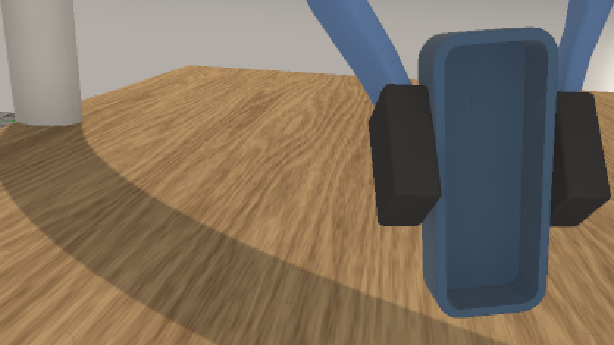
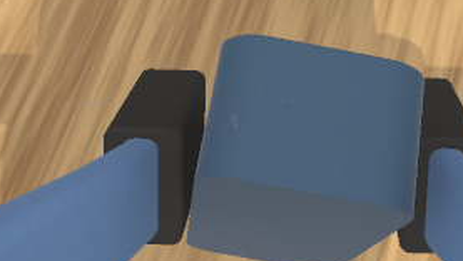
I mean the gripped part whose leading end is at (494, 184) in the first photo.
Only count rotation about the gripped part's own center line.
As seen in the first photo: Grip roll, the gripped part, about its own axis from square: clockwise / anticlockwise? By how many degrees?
anticlockwise, 7 degrees
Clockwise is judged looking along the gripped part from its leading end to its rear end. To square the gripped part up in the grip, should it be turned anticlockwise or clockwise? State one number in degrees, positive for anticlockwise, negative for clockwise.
-7
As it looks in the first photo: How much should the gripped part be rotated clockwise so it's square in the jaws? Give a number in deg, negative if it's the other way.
7
